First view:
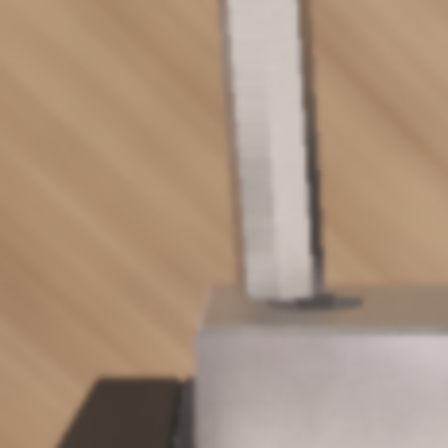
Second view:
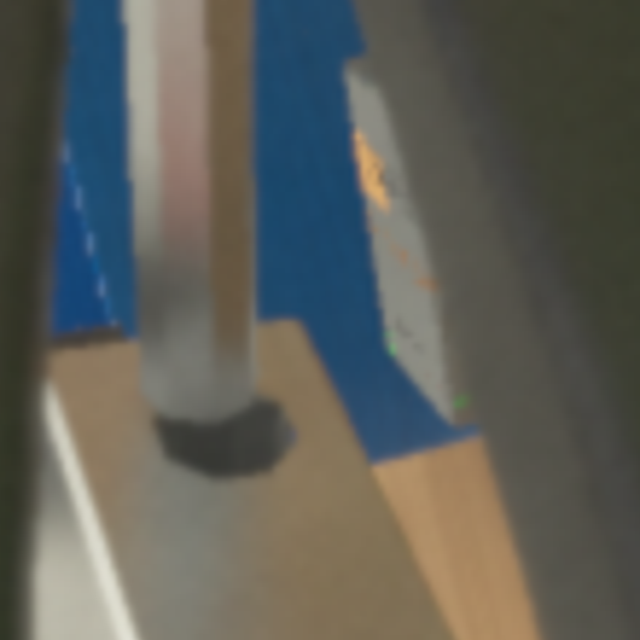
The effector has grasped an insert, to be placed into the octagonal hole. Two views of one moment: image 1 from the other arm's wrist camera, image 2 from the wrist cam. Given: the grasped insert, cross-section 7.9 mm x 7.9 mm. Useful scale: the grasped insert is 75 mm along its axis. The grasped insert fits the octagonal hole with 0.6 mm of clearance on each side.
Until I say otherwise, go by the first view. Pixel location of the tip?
x=281, y=289
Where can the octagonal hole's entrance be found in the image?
x=316, y=301
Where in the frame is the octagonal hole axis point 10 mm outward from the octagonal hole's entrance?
x=316, y=197
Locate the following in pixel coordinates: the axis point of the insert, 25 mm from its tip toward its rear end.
x=265, y=20
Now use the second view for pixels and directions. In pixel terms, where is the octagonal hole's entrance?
x=224, y=429
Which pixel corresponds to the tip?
x=199, y=385
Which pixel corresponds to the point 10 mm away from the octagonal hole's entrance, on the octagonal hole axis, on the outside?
x=227, y=314
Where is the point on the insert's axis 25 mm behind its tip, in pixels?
x=191, y=76
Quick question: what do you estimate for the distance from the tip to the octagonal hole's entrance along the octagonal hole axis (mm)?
1 mm
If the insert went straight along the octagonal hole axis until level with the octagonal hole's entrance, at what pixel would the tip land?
x=198, y=399
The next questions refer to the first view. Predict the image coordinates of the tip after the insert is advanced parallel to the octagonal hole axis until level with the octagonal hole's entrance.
x=281, y=303
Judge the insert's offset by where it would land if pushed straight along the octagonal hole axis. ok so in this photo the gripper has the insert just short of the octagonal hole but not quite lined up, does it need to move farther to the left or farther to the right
farther to the right
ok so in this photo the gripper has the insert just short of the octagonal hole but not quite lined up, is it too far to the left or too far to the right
too far to the left
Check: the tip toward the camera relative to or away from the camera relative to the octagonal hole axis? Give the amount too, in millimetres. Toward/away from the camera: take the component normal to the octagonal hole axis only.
toward, 1 mm
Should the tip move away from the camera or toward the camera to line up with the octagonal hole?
away
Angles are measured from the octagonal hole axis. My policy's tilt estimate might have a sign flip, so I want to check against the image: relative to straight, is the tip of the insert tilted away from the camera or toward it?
The tip is tilted away from the camera.
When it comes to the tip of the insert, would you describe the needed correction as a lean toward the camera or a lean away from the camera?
Toward
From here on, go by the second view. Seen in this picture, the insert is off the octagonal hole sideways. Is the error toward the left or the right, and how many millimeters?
Toward the left, 2 mm
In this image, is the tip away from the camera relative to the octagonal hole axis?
yes
